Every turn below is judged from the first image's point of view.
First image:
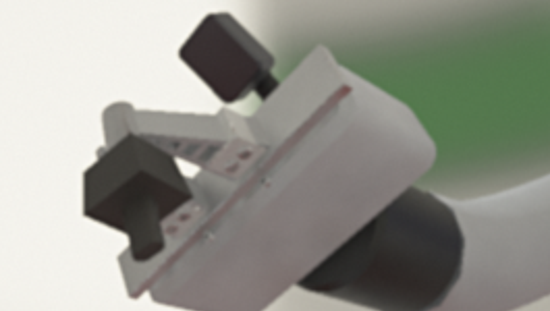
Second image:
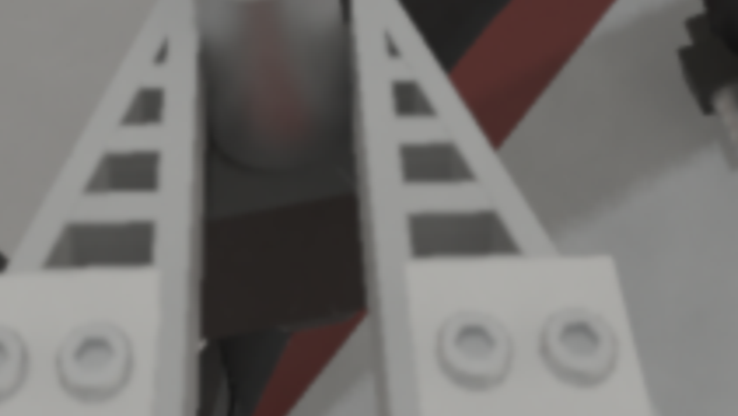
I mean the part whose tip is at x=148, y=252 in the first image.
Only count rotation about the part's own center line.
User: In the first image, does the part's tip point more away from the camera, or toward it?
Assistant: Toward

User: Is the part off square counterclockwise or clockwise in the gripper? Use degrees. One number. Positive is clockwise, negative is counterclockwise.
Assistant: +7
